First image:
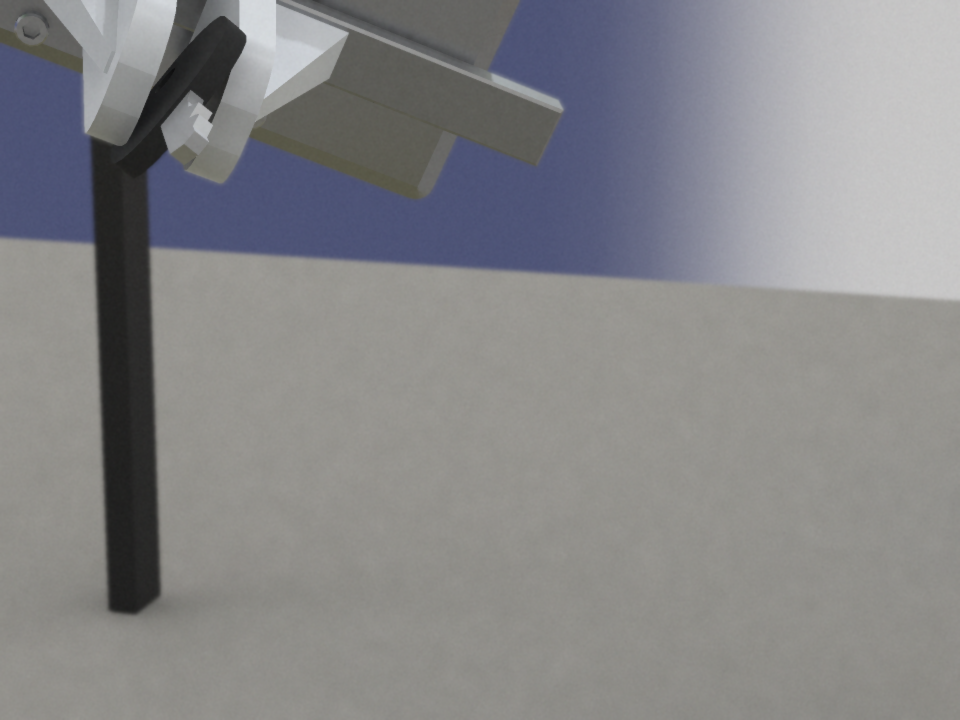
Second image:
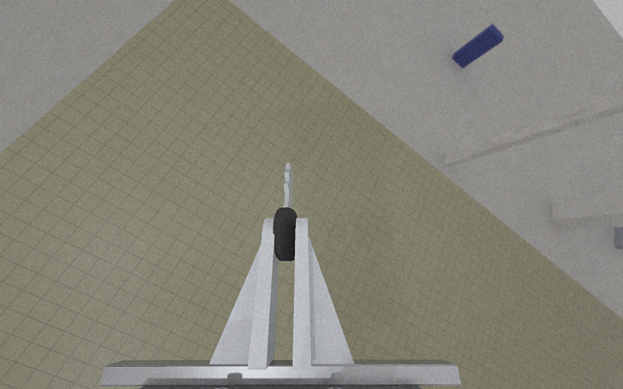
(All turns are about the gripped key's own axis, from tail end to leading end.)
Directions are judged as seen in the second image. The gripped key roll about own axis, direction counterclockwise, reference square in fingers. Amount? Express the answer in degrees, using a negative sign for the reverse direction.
18

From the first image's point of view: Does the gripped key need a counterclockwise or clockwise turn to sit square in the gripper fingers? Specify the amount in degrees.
counterclockwise, 18°

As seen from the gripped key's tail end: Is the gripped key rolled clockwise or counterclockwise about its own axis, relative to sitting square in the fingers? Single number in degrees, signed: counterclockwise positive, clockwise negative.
18
